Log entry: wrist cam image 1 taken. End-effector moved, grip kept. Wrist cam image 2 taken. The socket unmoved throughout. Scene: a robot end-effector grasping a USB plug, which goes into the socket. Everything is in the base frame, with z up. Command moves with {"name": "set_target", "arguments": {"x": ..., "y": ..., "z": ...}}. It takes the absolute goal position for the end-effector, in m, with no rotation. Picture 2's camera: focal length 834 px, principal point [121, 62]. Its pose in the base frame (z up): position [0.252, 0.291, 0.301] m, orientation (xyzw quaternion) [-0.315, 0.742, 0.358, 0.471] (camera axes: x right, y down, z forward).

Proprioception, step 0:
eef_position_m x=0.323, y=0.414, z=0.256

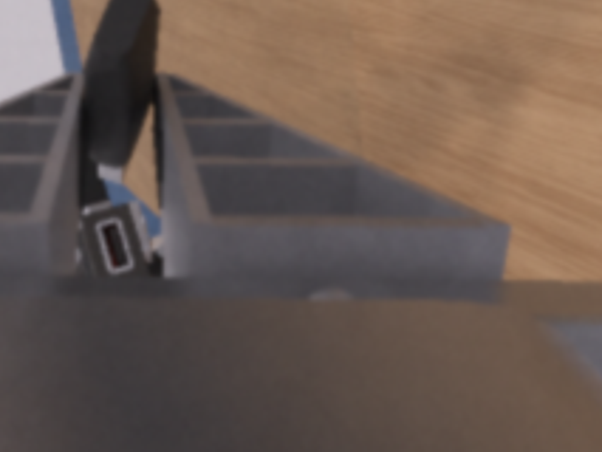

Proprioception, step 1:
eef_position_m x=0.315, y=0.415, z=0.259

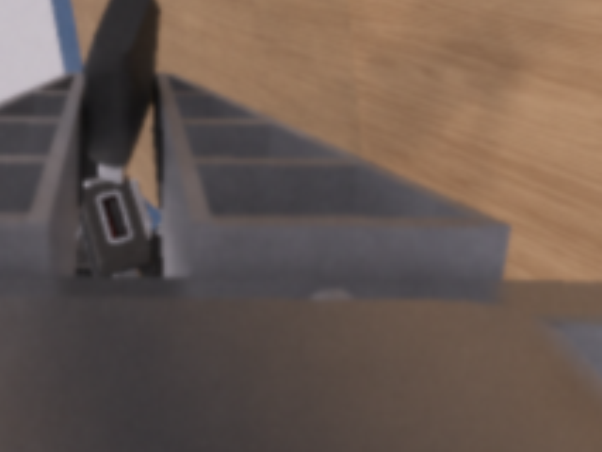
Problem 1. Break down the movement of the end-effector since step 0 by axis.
x=-0.008, y=0.001, z=0.003

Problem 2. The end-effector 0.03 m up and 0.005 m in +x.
{"name": "set_target", "arguments": {"x": 0.320, "y": 0.415, "z": 0.289}}
